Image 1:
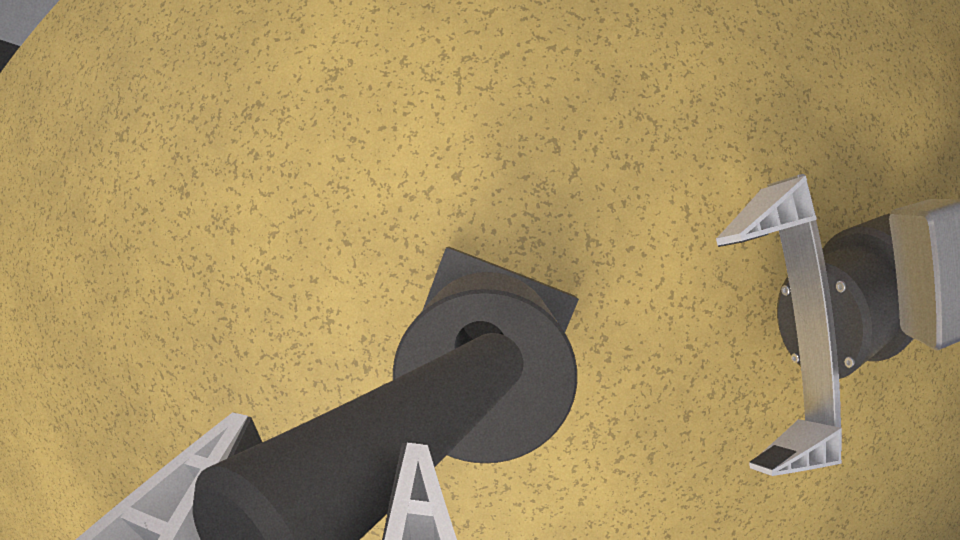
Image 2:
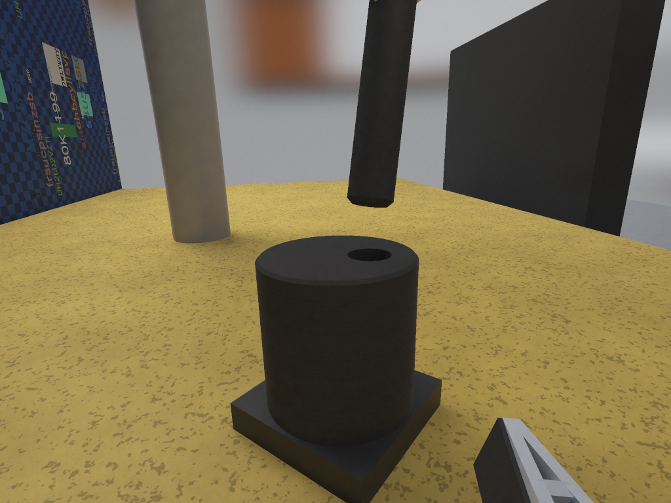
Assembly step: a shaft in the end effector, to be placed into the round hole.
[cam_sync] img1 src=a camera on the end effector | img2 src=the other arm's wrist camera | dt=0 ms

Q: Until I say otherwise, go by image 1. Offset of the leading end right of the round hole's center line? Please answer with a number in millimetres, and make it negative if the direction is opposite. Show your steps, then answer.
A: Leading end at [496, 361], round hole at [480, 346]
Gap along the axis ≈ 21.5 mm
Pushed straight in, it lands at [495, 343]
Its miss has a component of 15.1 px right
Scale that way ≈ 2.85 px/mm
Offset = 15.1 / 2.85 = 5.3 mm
Final answer: +5.3
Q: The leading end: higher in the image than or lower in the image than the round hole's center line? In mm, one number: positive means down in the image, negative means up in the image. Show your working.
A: Leading end at [496, 361], round hole at [480, 346]
Gap along the axis ≈ 21.5 mm
Pushed straight in, it lands at [495, 343]
Its miss has a component of 2.9 px up in the image
Scale that way ≈ 2.75 px/mm
Offset = 2.9 / 2.75 = 1.1 mm
Final answer: -1.1
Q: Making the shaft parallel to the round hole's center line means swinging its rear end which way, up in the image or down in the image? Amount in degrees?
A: 3 degrees down
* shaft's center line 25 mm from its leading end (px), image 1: [468, 381]
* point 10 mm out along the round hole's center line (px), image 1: [479, 354]
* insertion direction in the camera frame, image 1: [0.02, -0.11, 0.99]
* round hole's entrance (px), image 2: [369, 254]
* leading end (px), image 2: [369, 205]
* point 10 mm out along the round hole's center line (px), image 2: [369, 230]
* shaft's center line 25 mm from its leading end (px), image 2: [376, 140]
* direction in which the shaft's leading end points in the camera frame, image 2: [-0.11, 0.99, 0.02]
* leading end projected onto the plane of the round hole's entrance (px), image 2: [369, 258]
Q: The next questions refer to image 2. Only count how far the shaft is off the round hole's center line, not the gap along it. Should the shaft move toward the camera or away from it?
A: away
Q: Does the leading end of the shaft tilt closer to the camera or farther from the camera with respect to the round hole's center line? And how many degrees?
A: 16 degrees closer
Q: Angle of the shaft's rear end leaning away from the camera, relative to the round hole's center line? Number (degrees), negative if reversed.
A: +16
